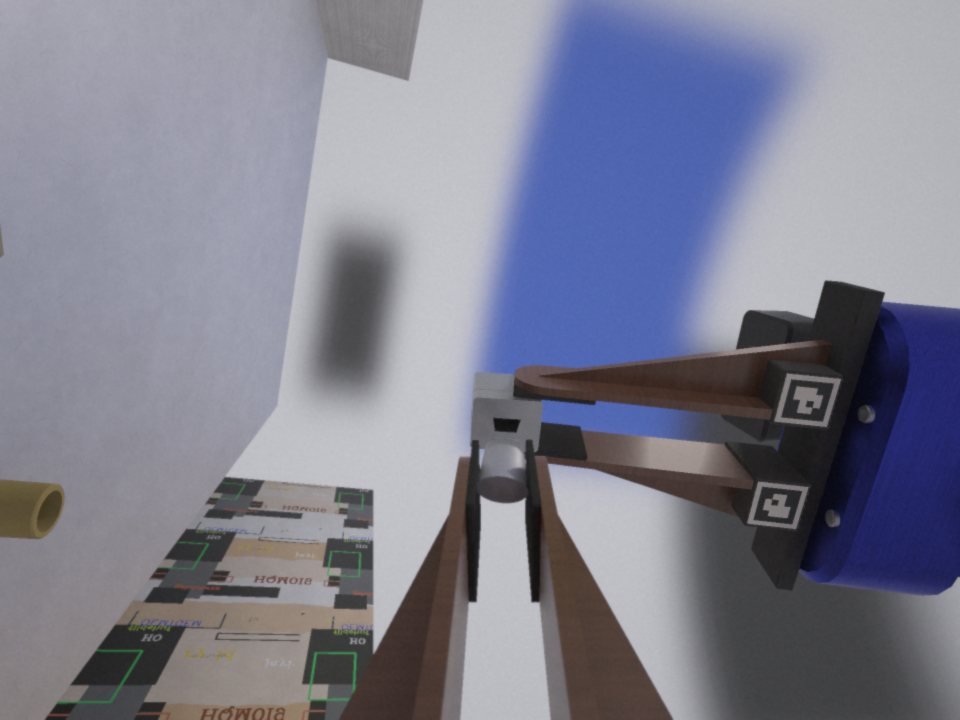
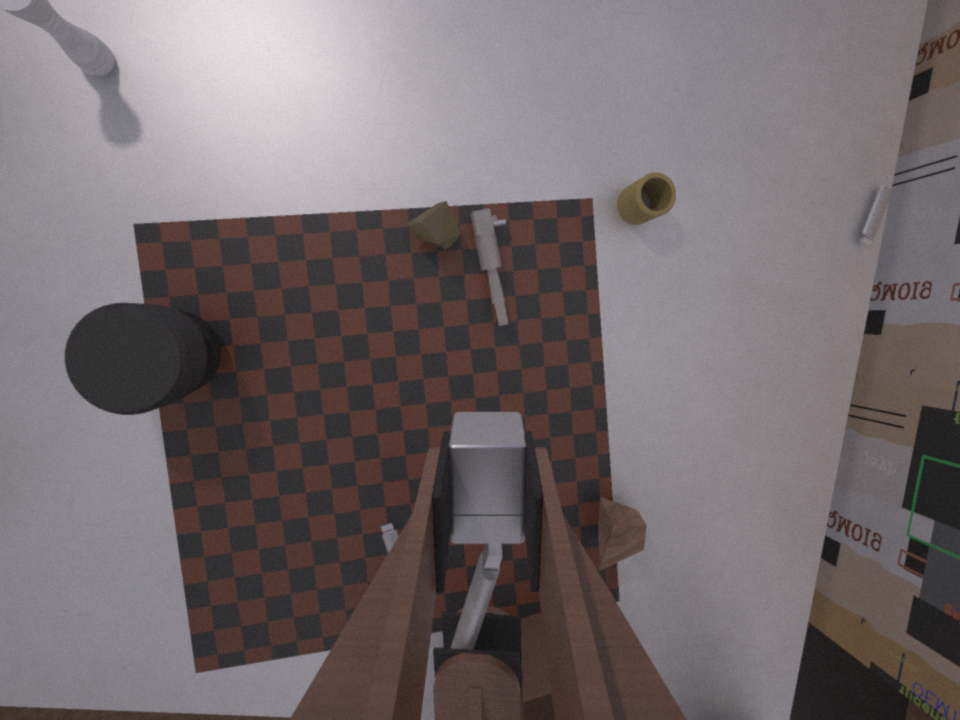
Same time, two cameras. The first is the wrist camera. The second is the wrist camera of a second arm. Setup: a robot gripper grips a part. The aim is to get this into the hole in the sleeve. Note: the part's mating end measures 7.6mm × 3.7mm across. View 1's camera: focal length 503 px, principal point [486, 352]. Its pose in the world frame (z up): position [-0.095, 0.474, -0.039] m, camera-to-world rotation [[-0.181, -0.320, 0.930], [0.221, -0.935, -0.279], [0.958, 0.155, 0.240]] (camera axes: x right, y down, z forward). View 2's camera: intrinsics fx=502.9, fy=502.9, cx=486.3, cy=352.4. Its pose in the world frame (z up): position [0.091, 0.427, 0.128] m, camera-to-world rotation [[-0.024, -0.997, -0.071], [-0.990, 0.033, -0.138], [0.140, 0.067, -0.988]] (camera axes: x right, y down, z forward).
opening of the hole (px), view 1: [506, 425]
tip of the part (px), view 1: [504, 443]
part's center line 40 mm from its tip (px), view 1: [502, 483]
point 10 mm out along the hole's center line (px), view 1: [508, 440]
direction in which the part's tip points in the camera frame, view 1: [0.05, -0.03, 1.00]
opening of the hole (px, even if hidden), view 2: [487, 517]
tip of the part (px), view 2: [495, 546]
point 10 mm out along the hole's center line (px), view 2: [487, 552]
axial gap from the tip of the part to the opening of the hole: 8.7 mm
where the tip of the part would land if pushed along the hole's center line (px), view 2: [495, 516]
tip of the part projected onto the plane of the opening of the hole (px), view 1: [503, 430]
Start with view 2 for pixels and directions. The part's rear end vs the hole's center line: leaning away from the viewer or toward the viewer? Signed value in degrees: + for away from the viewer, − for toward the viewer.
5.1
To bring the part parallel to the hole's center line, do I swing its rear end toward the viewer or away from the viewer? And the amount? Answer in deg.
toward, 5.1 deg
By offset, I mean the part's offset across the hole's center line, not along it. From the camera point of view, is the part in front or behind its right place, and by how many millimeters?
Behind, 0.7 mm
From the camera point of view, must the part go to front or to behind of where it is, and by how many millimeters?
To front, 0.7 mm
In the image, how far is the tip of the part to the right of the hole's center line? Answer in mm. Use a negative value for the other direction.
1.9
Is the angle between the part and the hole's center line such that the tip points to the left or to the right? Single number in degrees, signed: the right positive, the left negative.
14.8
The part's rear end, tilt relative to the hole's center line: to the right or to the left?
left
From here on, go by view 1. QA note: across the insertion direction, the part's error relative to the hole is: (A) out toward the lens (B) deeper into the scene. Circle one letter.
B
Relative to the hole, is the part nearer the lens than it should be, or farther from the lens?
Farther
